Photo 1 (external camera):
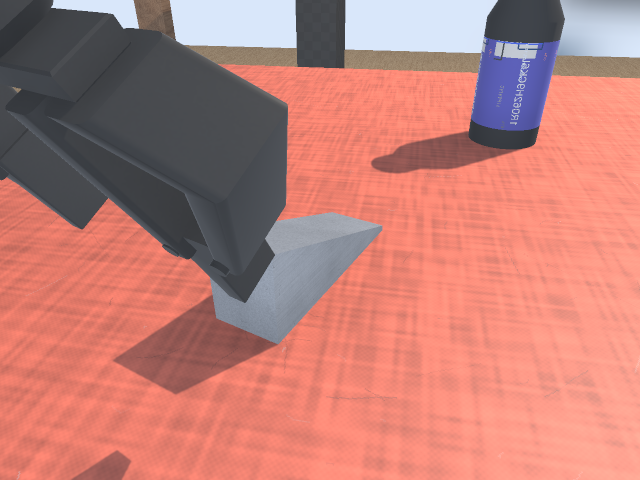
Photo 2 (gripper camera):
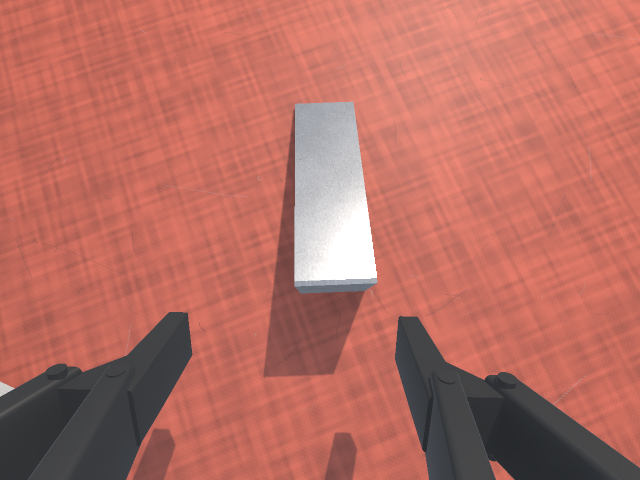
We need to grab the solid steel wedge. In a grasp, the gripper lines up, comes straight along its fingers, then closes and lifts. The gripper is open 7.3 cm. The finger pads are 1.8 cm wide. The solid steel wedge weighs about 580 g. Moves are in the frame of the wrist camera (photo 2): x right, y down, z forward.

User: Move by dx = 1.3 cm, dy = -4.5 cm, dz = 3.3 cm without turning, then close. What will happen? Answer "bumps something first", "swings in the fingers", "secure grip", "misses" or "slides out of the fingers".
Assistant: secure grip

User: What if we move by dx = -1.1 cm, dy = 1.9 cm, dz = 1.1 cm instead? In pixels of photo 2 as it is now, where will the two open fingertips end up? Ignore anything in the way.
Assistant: (170, 375) and (360, 379)

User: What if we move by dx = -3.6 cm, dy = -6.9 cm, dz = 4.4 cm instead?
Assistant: (147, 165) and (300, 168)

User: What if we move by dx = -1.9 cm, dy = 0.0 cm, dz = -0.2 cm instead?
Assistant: (133, 336) and (342, 340)

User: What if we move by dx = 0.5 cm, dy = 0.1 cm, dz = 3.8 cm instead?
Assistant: (230, 316) and (390, 319)
